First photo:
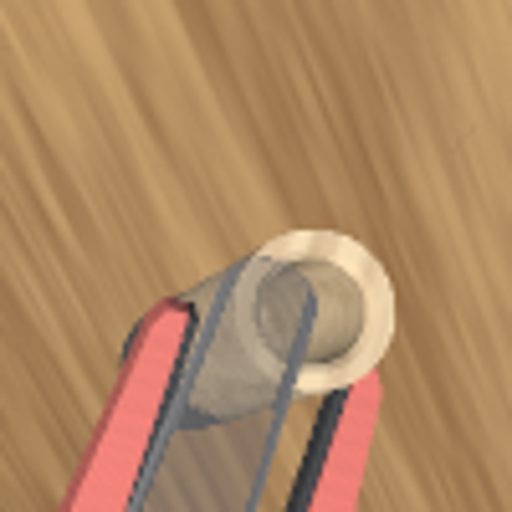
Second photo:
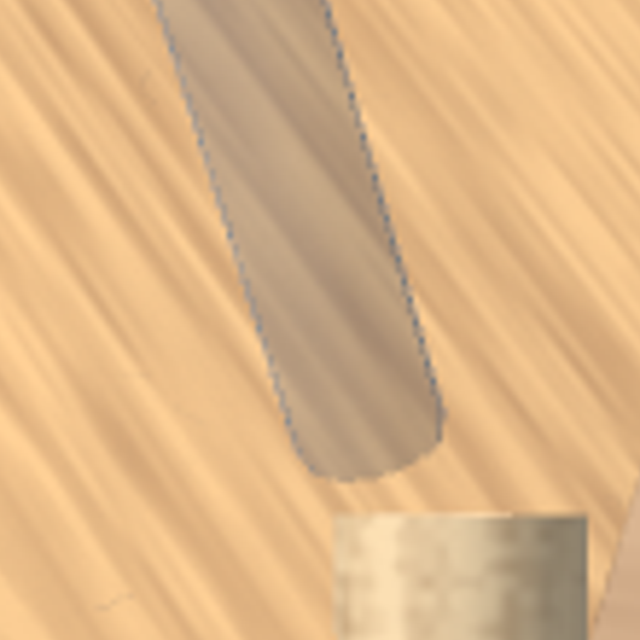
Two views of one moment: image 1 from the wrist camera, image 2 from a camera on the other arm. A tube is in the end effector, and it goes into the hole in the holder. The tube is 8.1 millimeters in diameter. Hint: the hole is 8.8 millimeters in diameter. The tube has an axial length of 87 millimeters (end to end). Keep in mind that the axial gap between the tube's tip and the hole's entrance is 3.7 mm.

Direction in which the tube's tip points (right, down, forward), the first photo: [0.00, -0.36, 0.93]
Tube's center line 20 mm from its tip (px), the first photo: [234, 394]
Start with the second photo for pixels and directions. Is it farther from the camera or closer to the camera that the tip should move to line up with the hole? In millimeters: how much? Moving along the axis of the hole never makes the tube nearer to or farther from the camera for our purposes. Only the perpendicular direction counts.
0 mm
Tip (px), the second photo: [374, 446]
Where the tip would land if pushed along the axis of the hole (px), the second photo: [375, 515]
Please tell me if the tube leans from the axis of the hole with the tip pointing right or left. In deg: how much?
14° right
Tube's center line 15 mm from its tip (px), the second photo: [299, 193]
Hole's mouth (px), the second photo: [462, 515]
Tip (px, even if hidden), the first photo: [268, 300]
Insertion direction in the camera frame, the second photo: [0.00, 1.00, 0.03]
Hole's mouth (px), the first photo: [315, 310]
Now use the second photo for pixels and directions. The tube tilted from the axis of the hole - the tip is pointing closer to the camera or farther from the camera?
Farther
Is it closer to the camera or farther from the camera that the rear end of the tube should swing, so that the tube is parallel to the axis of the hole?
Farther
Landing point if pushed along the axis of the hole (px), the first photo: [259, 304]
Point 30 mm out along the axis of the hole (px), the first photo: [398, 274]
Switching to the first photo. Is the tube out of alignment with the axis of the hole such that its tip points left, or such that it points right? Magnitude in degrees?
16° right
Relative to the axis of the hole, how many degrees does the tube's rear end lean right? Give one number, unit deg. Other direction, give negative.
-16
